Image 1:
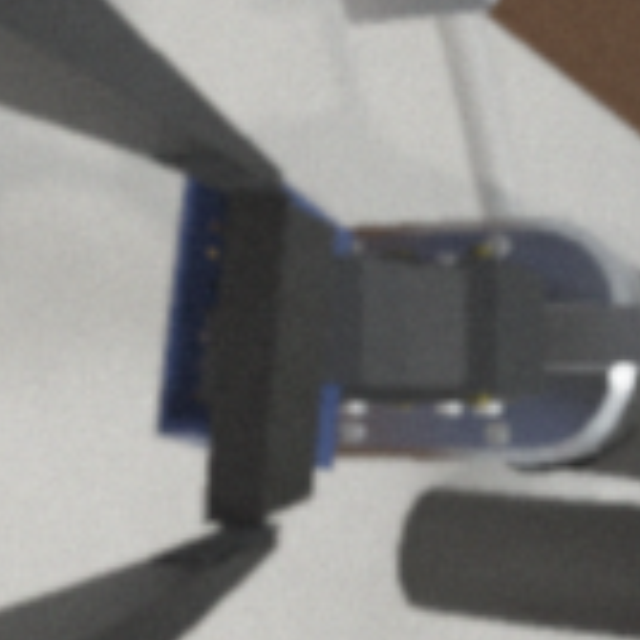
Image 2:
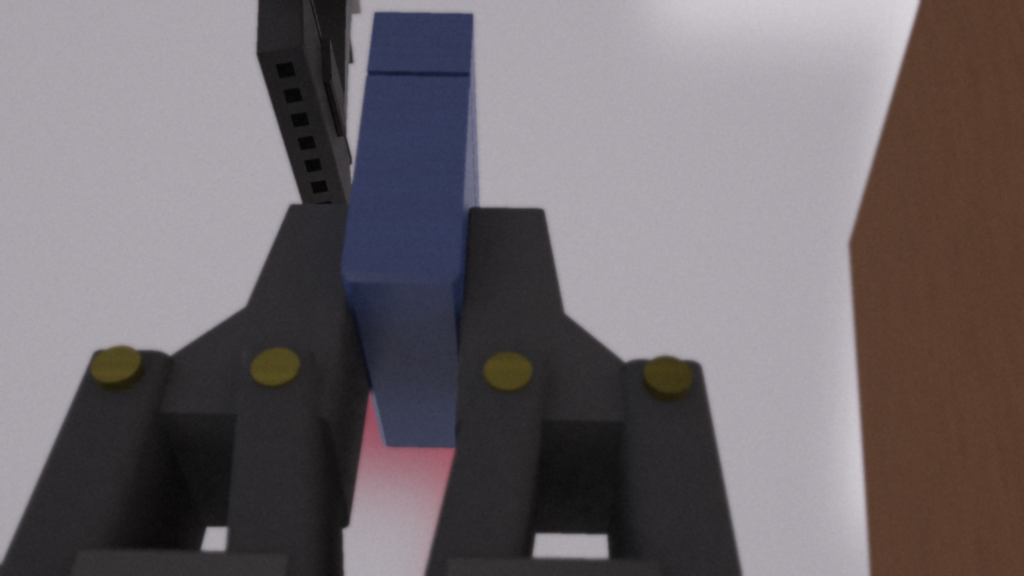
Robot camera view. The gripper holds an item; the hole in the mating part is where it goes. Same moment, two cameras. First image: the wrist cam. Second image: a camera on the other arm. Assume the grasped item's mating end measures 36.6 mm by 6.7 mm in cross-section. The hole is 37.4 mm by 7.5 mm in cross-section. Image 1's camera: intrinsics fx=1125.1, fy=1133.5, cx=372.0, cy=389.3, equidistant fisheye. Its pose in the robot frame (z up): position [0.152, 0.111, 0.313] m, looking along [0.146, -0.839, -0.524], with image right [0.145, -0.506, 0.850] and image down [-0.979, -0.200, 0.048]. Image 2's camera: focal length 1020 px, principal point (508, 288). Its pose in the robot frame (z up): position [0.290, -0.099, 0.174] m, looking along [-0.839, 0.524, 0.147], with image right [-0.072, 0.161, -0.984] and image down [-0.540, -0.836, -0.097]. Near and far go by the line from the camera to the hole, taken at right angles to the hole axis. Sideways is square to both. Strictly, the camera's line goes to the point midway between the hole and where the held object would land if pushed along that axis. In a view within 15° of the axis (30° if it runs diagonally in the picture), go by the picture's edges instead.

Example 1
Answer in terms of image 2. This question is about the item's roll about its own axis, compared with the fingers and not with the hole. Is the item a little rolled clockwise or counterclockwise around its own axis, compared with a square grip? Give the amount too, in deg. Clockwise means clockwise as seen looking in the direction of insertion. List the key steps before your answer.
Across its leading end, its midline runs from (287, 158) to (332, 150)
Square in the fingers, that would run from (287, 156) to (332, 151)
So it's rolled about 5° clockwise
=> 5 degrees clockwise

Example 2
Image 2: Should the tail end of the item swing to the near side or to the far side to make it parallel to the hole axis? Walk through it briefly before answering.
Leading end at (310, 154)
20 mm back along its center line: (307, 79)
If it were straight, that would be at (325, 57)
The difference has a component of 21.1 px to the far side
At about 4.41 px/mm, that's 21.1 / 4.41 = 4.8 mm
Its tail end leans asin(4.8 / 20) = 14° that way, so its leading end points to the near side
=> Near side

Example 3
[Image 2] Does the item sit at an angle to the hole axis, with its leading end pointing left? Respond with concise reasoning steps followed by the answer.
Leading end at (310, 154)
20 mm back along its center line: (307, 79)
If it were straight, that would be at (325, 57)
The difference has a component of 16.4 px left
At about 6.37 px/mm, that's 16.4 / 6.37 = 2.6 mm
Its tail end leans asin(2.6 / 20) = 7° that way, so its leading end points right
=> No

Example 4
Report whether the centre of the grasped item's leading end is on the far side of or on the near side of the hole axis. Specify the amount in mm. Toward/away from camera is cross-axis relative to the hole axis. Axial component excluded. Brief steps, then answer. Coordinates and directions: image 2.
Image 2: leading end at (310, 154), hole at (434, 127)
Image 1: leading end at (301, 360), hole at (202, 292)
Let g be the gap along the axis, d the offset away from image 2's camera, and s the offset to the right in image 2
s ≈ -16.8 mm
In image 2 it looks -5.5 mm out along the axis: 0.75 g - 0.66 d - 0.05 s = -5.5
In image 1 it looks 1.8 mm across the axis (down is positive): 0.81 d + 0.59 s = 1.8
Solving: g = 4.3 mm, d = 14.5 mm
=> 14.5 mm to the far side

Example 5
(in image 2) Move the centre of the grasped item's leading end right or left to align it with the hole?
Right

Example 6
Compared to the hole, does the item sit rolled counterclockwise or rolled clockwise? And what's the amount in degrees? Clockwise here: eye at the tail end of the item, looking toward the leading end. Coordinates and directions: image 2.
5 degrees clockwise
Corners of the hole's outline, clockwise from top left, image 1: (195, 173), (238, 169), (210, 421), (166, 420)
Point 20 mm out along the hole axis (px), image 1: (124, 251)
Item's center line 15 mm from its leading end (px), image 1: (265, 359)
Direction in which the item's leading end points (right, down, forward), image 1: [0.22, -0.02, 0.97]
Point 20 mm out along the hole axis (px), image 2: (442, 24)
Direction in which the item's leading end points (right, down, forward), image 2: [0.15, 0.70, -0.70]
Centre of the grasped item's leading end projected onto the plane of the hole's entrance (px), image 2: (306, 176)
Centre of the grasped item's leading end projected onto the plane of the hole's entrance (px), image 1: (314, 366)

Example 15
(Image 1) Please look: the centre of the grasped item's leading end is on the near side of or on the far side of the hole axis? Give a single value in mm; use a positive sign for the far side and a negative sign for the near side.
-22.1

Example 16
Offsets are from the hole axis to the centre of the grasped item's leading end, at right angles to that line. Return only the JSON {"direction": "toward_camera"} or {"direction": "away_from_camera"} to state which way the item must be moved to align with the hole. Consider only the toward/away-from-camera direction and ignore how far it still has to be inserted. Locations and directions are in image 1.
{"direction": "away_from_camera"}

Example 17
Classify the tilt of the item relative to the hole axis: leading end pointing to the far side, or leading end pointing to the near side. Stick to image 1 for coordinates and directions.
Far side

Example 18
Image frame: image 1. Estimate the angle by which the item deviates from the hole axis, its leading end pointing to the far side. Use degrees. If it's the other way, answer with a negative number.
14
